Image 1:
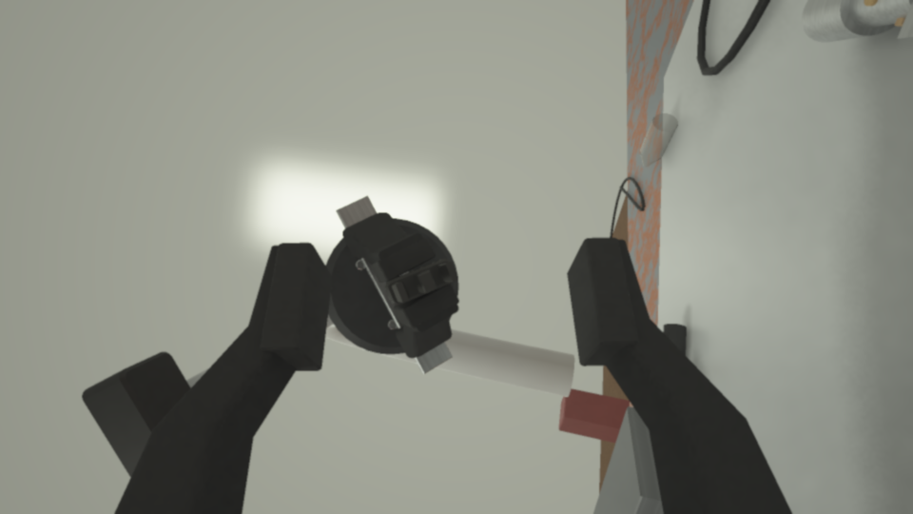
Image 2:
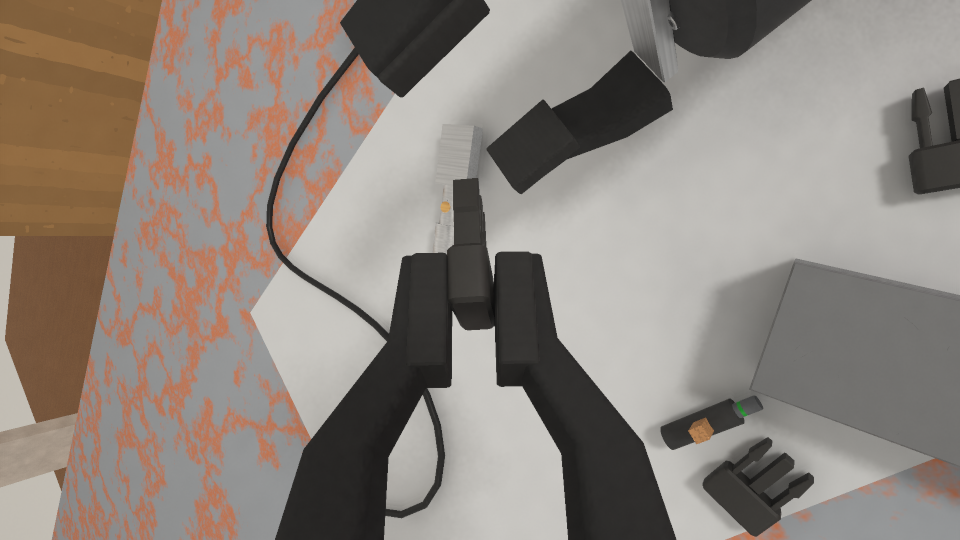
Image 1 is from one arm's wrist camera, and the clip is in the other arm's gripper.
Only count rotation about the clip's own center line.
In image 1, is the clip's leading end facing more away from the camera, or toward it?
Toward

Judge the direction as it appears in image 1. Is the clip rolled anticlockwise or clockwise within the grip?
Clockwise
